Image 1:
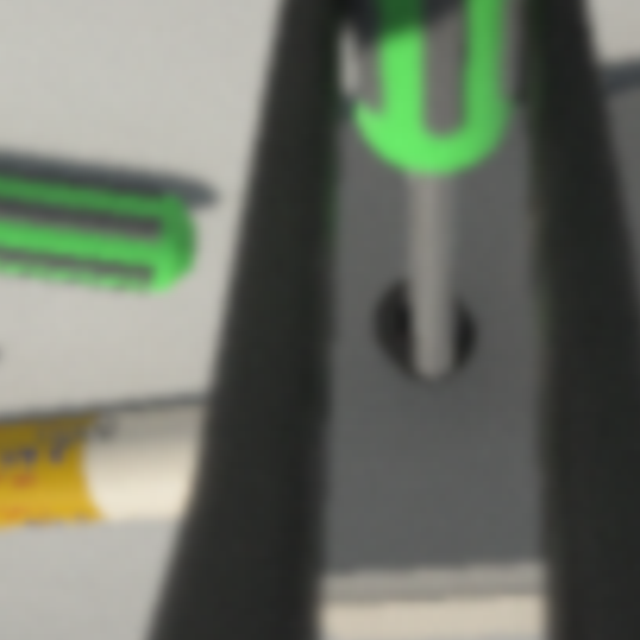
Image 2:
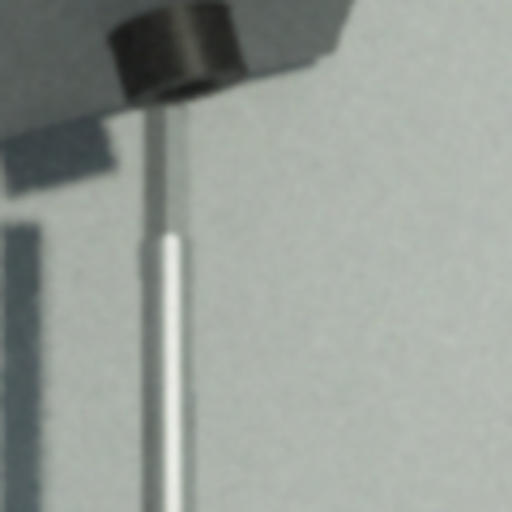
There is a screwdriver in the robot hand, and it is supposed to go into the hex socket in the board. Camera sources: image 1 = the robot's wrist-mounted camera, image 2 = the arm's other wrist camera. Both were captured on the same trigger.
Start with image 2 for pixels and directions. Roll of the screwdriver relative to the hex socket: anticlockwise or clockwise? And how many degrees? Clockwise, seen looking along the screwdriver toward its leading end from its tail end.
Hard to tell from this view: probably between 28 degrees clockwise and 9 degrees anticlockwise. A closer look or another angle would help.
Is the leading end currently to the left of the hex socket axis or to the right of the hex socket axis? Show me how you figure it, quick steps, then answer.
Leading end at x=165, y=109, hex socket at x=188, y=90
Gap along the axis ≈ 2.2 mm
Pushed straight in, it lands at x=158, y=81
Its miss has a component of 26.3 px to the left
Scale that way ≈ 13.5 px/mm
Offset = 26.3 / 13.5 = 1.9 mm
So: left
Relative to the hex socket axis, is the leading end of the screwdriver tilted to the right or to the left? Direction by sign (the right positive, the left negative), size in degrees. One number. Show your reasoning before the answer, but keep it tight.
Leading end at x=165, y=109
20 mm back along its center line: x=167, y=374
If it were straight, that would be at x=238, y=366
The difference has a component of 70.4 px to the left
At about 13.83 px/mm, that's 70.4 / 13.83 = 5.1 mm
Its tail end leans asin(5.1 / 20) = 15° that way, so its leading end points to the right
So: +15
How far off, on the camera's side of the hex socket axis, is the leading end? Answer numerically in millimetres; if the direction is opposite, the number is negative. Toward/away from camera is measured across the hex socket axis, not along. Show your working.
Image 2: leading end at x=165, y=109, hex socket at x=188, y=90
Image 1: leading end at x=433, y=361, hex socket at x=417, y=318
Let g be the gap along the axis, d the offset away from image 2's camera, and s the offset to the right in image 2
s ≈ -2.0 mm
In image 2 it looks 0.9 mm out along the axis: 0.98 g + 0.21 d = 0.9
In image 1 it looks -4.3 mm out along the axis: 0.44 g + 0.77 d + 0.46 s = -4.3
Solving: g = 2.1 mm, d = -5.6 mm
So: +5.6
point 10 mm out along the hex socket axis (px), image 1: x=390, y=282
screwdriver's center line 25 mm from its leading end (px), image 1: x=433, y=271
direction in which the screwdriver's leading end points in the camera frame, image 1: [0.02, 0.55, 0.83]
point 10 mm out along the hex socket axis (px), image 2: x=223, y=212
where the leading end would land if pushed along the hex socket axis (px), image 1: x=439, y=368
